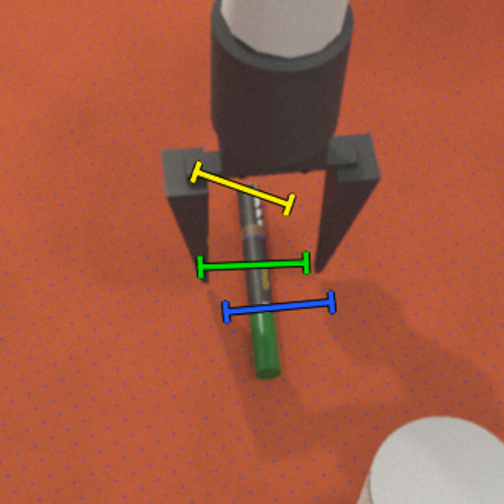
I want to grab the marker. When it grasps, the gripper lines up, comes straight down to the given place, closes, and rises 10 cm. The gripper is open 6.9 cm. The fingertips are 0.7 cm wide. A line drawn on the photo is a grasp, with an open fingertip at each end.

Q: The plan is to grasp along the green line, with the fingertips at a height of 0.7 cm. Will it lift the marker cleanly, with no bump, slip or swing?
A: Yes
